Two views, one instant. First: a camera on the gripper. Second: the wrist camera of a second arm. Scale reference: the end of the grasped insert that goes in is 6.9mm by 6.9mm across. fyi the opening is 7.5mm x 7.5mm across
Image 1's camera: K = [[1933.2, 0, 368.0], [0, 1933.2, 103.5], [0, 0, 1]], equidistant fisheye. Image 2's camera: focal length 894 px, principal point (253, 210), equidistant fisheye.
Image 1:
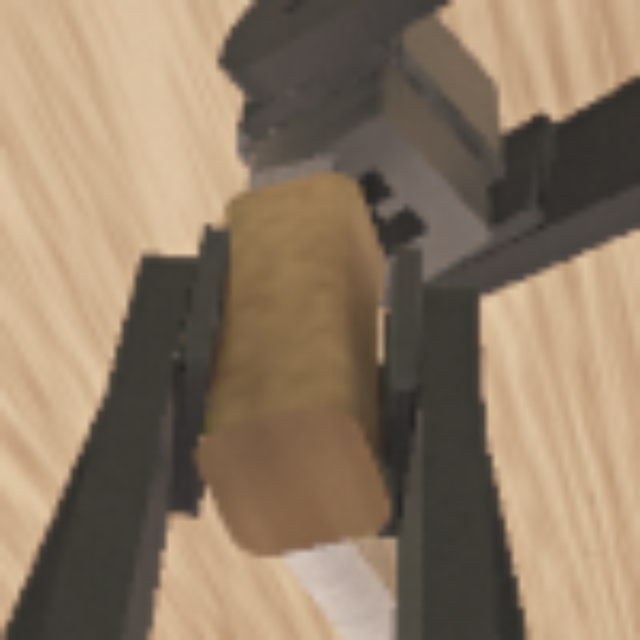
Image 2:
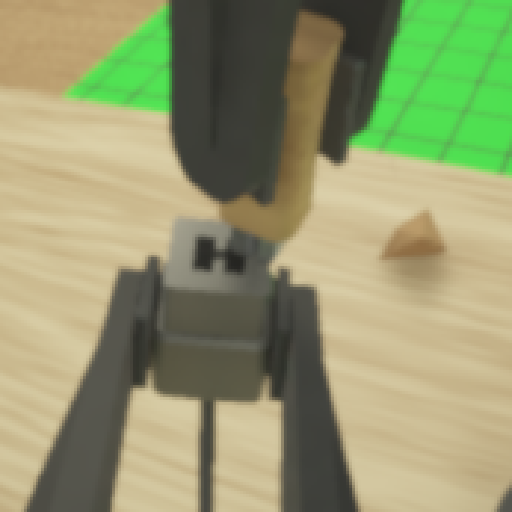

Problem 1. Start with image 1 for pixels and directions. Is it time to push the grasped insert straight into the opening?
Not yet. Roll the grasped insert 22° counterclockwise, as seen from its back end. Move the grasped insert 5 mm right and 3 mm to the far side. Then guide it straight in.

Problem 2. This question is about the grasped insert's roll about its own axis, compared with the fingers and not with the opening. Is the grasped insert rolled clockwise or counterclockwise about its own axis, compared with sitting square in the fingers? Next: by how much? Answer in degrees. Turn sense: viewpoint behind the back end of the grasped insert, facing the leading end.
counterclockwise, 23°
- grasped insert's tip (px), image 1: (307, 187)
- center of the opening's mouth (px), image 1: (366, 222)
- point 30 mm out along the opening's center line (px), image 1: (355, 461)
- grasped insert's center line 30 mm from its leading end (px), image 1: (297, 415)
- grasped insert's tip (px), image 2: (259, 249)
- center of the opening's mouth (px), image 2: (219, 254)
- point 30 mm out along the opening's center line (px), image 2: (236, 80)
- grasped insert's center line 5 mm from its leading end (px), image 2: (263, 225)
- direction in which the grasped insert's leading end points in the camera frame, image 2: [-0.09, 0.73, 0.68]
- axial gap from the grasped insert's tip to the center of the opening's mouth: 0 mm
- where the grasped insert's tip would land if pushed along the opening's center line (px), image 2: (259, 251)
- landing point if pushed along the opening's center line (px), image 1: (307, 185)

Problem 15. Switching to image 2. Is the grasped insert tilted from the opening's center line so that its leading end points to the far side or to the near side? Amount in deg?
far side, 2°
